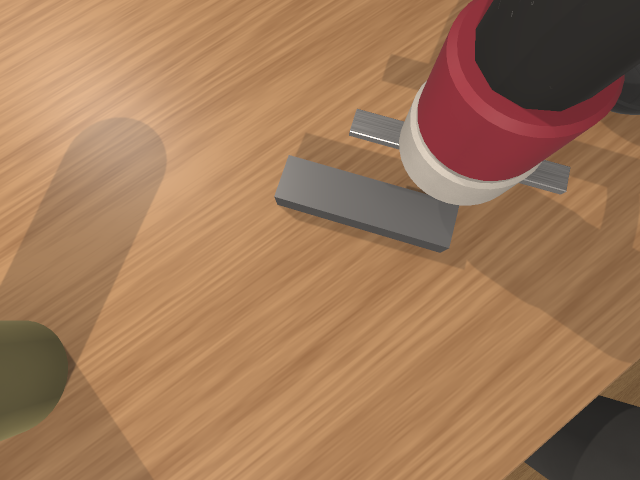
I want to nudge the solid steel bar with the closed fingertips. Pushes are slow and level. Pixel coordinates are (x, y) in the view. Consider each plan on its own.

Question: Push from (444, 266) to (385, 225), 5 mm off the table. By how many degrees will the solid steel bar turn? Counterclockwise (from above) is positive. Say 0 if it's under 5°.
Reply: 11

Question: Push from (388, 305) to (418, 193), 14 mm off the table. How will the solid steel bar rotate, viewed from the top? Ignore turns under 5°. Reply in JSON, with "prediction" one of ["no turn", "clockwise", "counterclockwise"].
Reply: {"prediction": "counterclockwise"}

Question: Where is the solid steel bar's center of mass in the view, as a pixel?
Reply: (365, 204)

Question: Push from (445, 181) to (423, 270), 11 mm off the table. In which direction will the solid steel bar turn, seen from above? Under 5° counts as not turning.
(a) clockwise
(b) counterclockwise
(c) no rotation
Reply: a

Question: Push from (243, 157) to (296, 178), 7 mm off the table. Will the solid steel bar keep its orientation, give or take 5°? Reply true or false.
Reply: true

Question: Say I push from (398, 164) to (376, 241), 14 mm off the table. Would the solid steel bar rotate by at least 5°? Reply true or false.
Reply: true

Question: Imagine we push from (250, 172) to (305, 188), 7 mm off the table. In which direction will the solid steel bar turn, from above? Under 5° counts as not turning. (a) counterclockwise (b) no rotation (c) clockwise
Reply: b

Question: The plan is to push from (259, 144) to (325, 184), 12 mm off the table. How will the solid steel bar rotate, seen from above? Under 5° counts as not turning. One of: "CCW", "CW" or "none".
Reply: none

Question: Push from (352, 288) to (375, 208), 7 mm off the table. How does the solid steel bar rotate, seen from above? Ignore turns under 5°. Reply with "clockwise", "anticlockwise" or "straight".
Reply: anticlockwise

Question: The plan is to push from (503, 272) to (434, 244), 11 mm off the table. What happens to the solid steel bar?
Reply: It slides along with almost no turn.

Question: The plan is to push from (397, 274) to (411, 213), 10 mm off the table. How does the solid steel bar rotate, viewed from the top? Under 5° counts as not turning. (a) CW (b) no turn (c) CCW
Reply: c

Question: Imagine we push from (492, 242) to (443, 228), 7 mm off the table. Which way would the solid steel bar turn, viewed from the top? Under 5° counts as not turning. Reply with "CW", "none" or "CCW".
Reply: none

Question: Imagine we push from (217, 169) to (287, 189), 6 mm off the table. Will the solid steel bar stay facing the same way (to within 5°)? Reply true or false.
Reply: true

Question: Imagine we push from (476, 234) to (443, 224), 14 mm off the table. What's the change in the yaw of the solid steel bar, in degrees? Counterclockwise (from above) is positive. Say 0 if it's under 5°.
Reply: 0
